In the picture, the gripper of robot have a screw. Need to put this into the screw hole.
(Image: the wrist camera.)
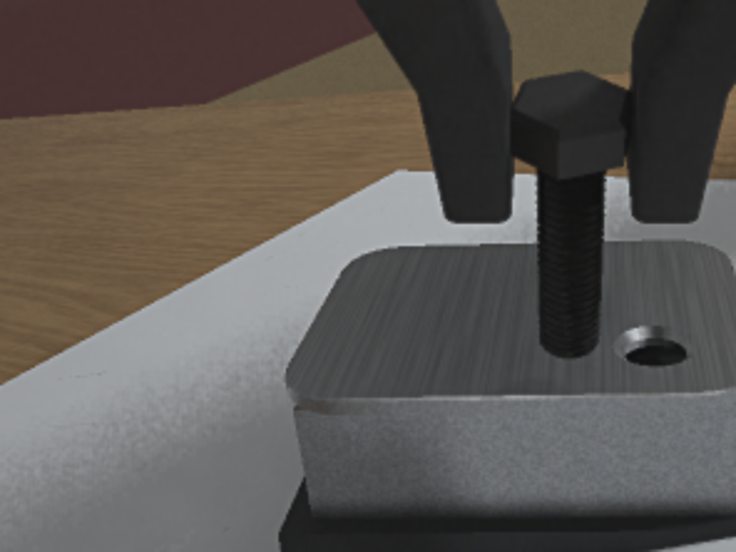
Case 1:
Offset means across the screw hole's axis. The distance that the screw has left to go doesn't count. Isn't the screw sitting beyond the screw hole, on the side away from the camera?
No
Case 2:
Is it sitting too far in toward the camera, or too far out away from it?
Too far in toward the camera
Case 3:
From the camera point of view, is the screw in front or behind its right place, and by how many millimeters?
In front, 13.8 mm
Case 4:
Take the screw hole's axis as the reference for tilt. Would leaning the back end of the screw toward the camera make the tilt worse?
Yes
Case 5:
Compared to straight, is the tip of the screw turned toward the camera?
No
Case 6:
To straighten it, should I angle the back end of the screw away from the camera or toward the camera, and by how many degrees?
Away from the camera, 16 degrees
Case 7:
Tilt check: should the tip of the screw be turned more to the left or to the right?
right
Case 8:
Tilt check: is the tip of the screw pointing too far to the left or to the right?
left
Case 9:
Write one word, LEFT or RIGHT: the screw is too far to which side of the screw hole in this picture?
LEFT
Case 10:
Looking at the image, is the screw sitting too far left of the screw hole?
Yes
